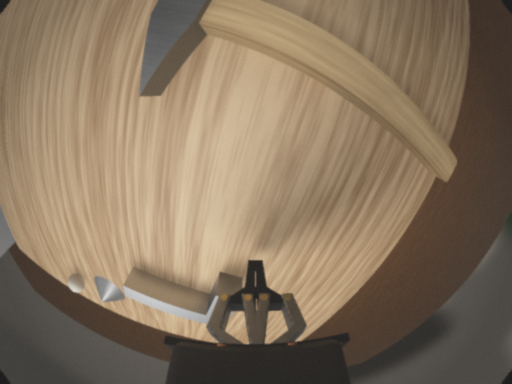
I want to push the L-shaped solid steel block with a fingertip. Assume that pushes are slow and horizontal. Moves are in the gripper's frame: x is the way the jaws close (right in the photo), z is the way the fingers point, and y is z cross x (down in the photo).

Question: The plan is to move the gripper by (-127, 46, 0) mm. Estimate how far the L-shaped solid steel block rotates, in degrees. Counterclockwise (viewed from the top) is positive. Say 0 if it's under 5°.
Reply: 13

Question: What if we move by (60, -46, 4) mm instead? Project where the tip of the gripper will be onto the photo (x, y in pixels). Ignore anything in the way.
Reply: (339, 210)

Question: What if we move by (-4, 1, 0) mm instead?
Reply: (250, 265)

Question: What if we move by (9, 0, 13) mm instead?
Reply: (266, 252)

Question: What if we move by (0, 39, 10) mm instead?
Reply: (255, 282)

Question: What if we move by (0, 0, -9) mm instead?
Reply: (255, 273)
